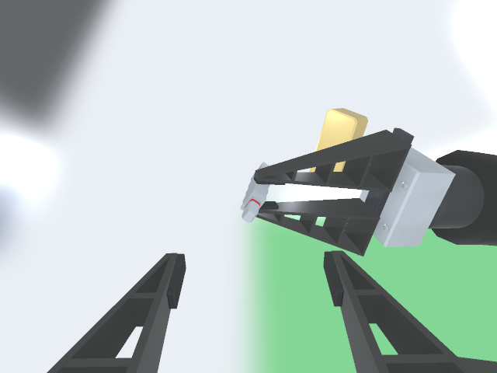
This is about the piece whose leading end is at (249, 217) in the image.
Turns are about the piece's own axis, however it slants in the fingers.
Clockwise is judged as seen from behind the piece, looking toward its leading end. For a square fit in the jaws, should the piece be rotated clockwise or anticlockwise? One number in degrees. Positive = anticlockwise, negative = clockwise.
-21

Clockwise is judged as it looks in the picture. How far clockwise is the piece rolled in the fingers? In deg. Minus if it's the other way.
21

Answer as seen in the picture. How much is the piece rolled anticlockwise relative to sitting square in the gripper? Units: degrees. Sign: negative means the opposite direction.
-21

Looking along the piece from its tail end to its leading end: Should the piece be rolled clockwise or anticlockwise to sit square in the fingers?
clockwise

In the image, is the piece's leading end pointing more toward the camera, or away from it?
toward
